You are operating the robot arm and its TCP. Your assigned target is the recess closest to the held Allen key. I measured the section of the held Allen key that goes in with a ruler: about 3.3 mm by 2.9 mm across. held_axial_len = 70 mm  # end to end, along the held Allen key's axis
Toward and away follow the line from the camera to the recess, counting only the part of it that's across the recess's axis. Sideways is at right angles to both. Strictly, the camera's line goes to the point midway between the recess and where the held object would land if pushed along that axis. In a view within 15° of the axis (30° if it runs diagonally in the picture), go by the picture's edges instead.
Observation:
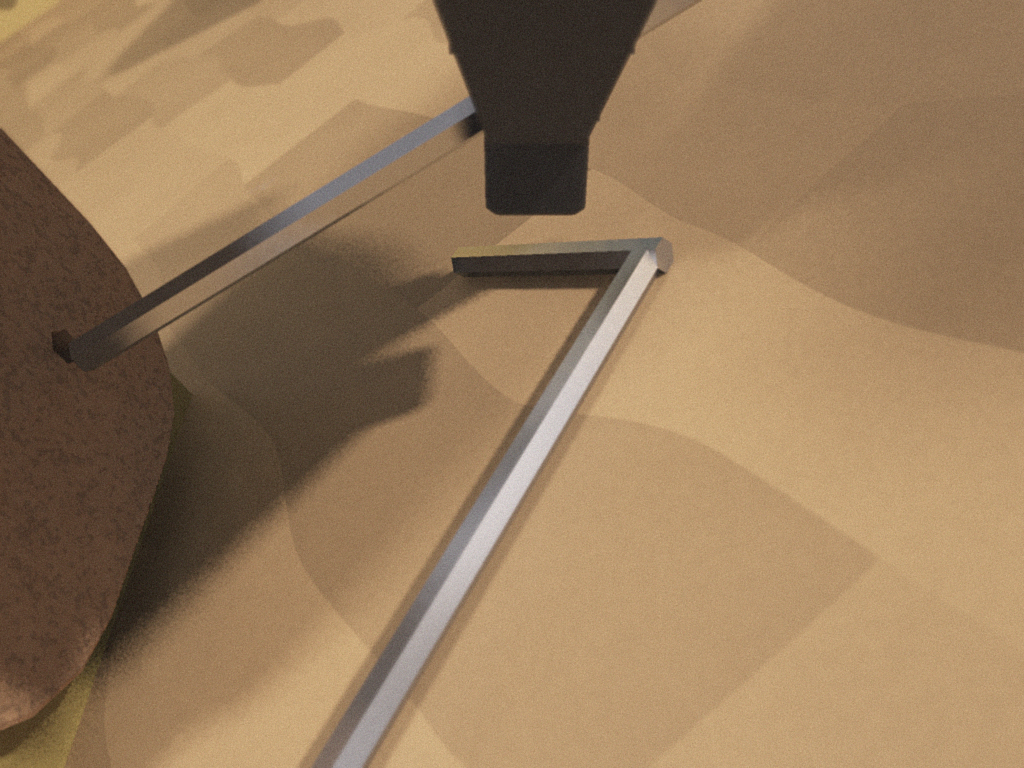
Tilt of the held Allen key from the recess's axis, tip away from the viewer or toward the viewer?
Toward
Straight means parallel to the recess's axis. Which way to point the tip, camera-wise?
Away from the camera.
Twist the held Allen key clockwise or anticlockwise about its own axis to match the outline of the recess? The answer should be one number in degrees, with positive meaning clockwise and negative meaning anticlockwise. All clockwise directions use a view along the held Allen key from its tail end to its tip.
-1
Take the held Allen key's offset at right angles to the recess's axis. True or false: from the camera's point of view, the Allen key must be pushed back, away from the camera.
True
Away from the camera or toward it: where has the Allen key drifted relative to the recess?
Toward it
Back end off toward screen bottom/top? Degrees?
Toward screen top, 4°
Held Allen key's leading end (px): (80, 357)
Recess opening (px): (66, 346)
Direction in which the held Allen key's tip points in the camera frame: [-0.86, 0.48, 0.14]
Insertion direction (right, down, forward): [-0.89, 0.38, 0.26]
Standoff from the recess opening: 2.4 mm
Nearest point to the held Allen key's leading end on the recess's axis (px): (86, 336)
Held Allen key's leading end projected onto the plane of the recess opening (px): (59, 368)
